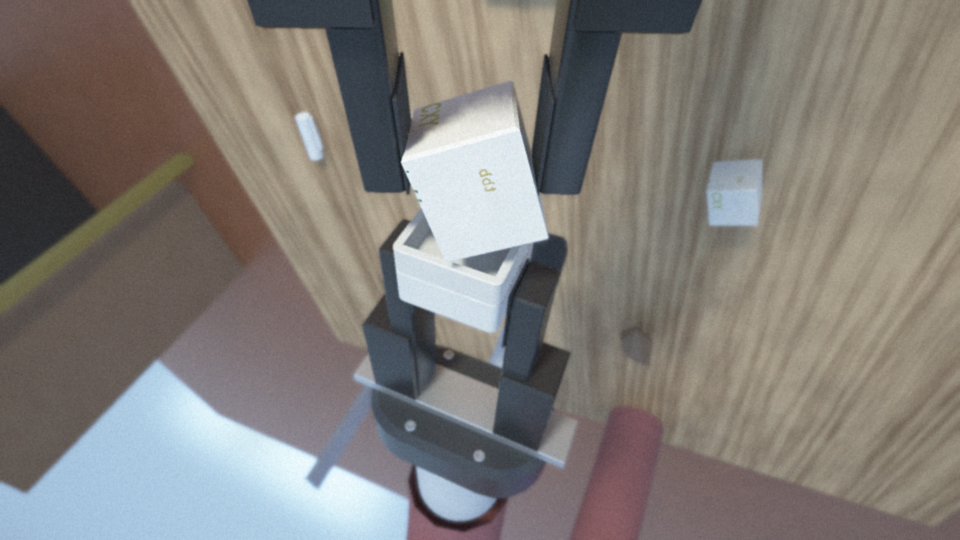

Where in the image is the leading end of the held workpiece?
(495, 221)
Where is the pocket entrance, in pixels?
(468, 228)
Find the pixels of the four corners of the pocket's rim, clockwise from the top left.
(445, 186), (529, 212), (495, 276), (402, 244)
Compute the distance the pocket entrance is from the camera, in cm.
15.2 cm
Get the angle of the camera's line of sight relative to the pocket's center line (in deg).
46 deg
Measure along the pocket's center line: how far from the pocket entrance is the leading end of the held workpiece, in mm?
6.5 mm
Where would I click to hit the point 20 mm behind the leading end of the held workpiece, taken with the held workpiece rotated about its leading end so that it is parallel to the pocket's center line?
(500, 164)
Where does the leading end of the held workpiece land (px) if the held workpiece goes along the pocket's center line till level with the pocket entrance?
(494, 237)
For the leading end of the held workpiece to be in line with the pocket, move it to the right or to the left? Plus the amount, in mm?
left, 7.8 mm
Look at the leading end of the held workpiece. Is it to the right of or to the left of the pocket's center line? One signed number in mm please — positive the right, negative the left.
+7.8
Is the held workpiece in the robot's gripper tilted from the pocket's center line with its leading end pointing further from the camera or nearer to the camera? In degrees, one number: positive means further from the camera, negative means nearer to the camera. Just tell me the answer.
-7
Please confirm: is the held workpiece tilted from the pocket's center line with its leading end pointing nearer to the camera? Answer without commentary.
yes
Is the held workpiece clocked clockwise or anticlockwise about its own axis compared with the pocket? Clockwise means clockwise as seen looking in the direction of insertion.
anticlockwise
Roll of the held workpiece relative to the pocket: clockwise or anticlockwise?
anticlockwise
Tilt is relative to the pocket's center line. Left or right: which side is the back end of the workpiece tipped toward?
Left
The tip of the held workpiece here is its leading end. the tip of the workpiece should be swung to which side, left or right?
left
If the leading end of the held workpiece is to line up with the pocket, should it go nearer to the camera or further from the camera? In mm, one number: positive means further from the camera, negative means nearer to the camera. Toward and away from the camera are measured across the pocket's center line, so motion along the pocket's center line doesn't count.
+3.3
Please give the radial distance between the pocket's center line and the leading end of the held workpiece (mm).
8.5 mm
